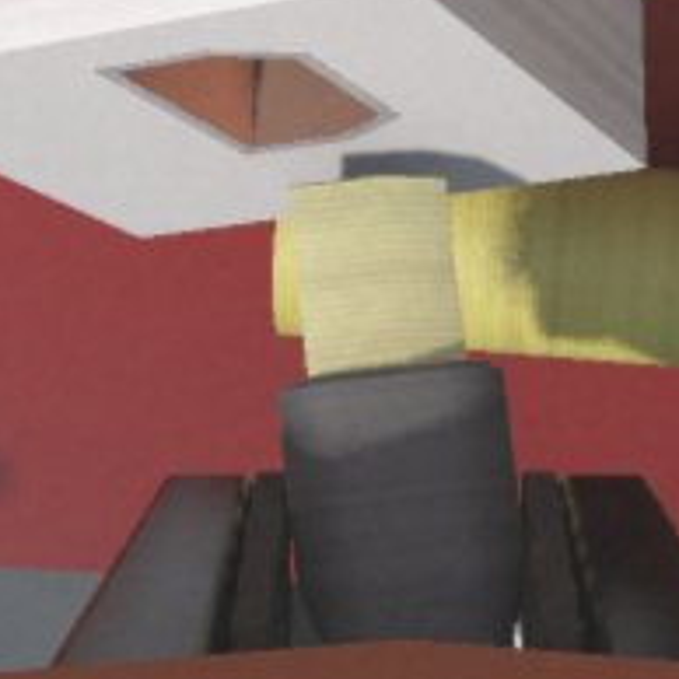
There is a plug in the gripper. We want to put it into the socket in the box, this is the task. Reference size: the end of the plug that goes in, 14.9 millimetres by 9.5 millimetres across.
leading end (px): [368, 203]
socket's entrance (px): [262, 100]
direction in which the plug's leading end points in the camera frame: [-0.12, -0.98, 0.19]
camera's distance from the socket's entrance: 13.2 cm
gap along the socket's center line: 3 mm
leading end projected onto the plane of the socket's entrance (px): [368, 164]
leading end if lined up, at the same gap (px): [262, 142]
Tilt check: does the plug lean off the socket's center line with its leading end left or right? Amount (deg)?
left, 7°
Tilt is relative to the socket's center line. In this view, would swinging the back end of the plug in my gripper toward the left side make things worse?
No
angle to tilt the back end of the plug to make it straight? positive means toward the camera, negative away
+3°
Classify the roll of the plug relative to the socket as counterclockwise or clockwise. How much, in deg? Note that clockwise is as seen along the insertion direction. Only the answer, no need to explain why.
clockwise, 26°
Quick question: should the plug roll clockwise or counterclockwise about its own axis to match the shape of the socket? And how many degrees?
counterclockwise, 26°
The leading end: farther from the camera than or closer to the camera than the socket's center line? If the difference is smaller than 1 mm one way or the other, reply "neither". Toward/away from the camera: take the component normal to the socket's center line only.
farther
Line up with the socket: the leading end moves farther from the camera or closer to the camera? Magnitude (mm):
closer, 12 mm
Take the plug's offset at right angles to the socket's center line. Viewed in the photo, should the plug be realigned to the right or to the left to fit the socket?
Left
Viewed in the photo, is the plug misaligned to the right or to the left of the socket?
Right
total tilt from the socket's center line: 8°
